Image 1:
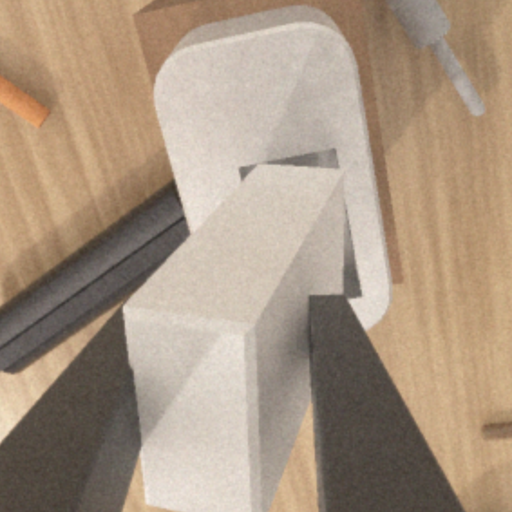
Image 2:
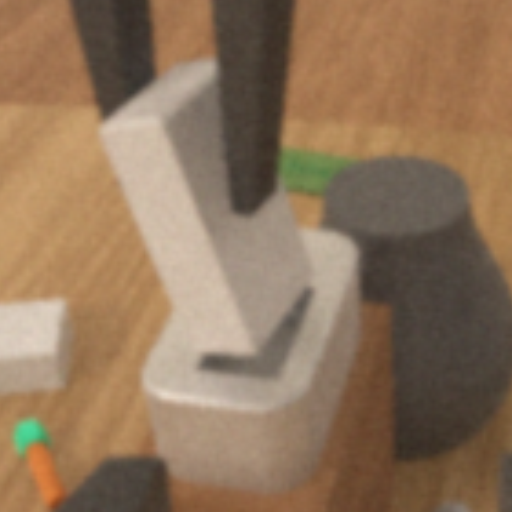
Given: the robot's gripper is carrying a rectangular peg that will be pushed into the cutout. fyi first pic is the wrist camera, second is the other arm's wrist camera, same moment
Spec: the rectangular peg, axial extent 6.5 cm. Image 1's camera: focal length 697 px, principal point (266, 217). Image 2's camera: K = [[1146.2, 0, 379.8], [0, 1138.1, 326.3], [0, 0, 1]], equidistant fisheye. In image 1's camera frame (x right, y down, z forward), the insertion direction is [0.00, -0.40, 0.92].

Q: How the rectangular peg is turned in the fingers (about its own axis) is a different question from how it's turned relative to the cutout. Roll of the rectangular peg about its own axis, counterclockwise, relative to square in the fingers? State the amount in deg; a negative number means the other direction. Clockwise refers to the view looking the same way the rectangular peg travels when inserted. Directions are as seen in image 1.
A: 0
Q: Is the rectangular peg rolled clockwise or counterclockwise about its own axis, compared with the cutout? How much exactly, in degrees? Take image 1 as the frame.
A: Clockwise, 10°
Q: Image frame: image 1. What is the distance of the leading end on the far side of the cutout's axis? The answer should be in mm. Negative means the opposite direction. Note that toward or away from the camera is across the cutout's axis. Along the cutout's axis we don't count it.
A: -0.5
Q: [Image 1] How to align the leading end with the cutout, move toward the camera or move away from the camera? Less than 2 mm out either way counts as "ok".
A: ok
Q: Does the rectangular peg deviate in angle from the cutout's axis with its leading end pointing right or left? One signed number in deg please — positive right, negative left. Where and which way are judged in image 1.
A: 16
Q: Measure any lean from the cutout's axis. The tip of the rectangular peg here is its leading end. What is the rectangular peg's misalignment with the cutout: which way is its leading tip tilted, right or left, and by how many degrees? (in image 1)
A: Right, 16 degrees
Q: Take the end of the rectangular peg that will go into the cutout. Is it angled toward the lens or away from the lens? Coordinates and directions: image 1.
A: Away from the lens
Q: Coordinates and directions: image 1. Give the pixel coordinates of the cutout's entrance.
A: (302, 234)
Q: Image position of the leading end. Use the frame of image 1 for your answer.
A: (303, 239)
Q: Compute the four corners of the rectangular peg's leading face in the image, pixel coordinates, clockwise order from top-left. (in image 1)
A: (266, 167), (340, 172), (338, 307), (269, 298)
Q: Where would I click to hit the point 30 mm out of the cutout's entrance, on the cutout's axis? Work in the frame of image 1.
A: (309, 302)
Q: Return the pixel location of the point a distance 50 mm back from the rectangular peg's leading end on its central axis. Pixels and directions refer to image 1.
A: (228, 366)
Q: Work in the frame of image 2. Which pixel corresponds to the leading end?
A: (257, 316)
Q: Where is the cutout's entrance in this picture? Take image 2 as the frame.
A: (258, 327)
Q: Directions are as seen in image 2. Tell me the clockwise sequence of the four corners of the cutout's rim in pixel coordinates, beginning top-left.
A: (240, 279), (316, 288), (278, 380), (195, 369)
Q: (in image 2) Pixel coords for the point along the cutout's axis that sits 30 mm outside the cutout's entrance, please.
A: (247, 232)
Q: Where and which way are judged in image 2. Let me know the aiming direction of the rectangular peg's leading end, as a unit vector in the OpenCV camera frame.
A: [0.27, 0.81, 0.52]
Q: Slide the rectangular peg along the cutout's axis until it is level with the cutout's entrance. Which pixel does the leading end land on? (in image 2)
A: (258, 326)
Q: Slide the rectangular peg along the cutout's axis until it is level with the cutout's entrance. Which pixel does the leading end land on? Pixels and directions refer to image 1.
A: (302, 232)
